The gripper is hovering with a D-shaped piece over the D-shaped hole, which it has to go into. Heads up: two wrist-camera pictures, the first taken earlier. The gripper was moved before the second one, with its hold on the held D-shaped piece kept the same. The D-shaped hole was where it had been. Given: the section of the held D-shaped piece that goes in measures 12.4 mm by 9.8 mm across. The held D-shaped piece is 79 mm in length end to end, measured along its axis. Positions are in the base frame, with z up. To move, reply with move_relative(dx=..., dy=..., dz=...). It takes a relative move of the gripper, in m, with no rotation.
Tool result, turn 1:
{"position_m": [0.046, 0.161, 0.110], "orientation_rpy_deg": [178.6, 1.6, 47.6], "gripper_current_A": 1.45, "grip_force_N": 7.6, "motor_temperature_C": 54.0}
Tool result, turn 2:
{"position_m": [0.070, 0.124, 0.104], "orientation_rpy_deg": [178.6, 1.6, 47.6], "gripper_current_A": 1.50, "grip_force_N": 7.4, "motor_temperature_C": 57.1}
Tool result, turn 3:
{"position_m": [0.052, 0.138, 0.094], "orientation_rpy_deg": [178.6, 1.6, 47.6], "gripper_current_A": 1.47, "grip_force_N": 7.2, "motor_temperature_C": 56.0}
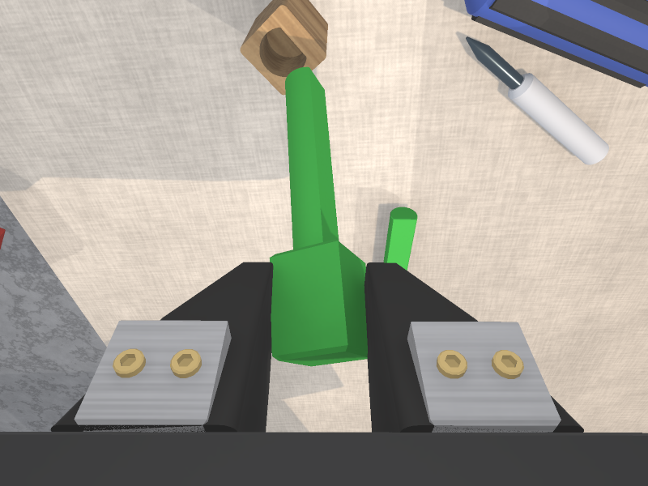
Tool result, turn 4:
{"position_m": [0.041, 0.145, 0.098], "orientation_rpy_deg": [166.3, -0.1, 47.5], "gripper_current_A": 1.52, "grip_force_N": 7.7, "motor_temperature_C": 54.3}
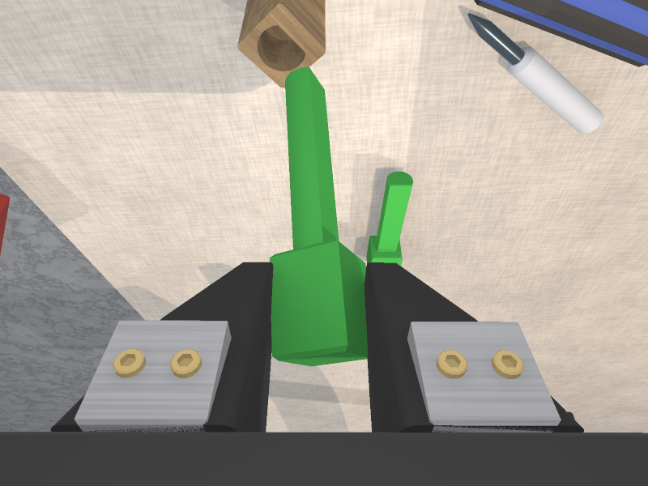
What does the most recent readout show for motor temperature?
54.3 C

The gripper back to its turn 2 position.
move_relative(dx=0.029, dy=-0.021, dz=0.006)

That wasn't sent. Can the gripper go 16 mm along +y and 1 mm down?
move_relative(dx=0.000, dy=0.016, dz=-0.001)
